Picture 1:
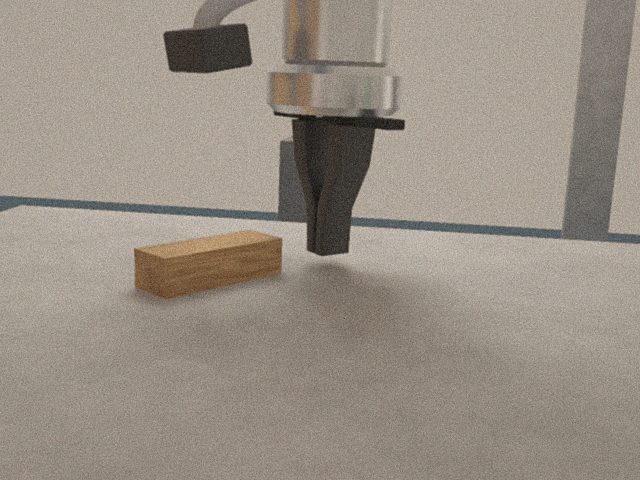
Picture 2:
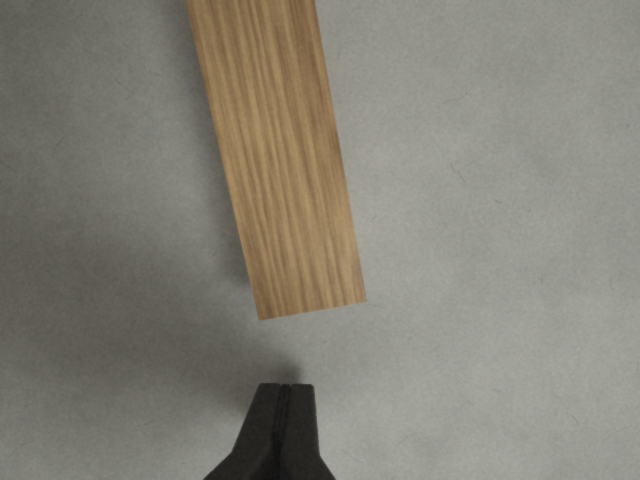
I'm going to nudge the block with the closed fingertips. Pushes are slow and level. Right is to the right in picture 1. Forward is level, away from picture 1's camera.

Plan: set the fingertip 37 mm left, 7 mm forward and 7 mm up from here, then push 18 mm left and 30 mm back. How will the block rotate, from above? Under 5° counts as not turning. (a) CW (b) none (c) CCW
b
